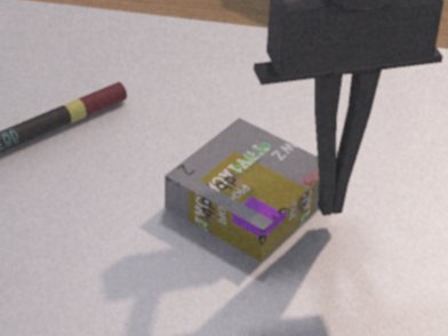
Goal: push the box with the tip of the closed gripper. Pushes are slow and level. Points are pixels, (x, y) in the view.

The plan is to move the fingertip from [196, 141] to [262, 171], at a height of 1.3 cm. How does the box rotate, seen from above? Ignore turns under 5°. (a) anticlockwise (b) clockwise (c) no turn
b
